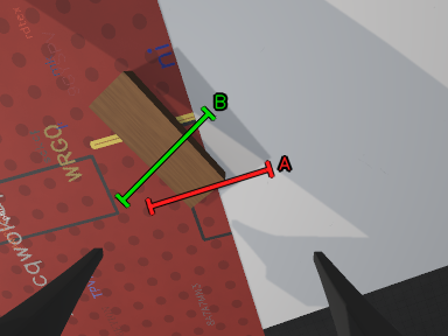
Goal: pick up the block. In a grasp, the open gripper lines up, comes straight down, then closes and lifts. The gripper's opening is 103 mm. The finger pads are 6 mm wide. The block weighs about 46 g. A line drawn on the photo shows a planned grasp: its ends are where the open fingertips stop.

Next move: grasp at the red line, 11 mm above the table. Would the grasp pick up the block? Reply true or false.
false
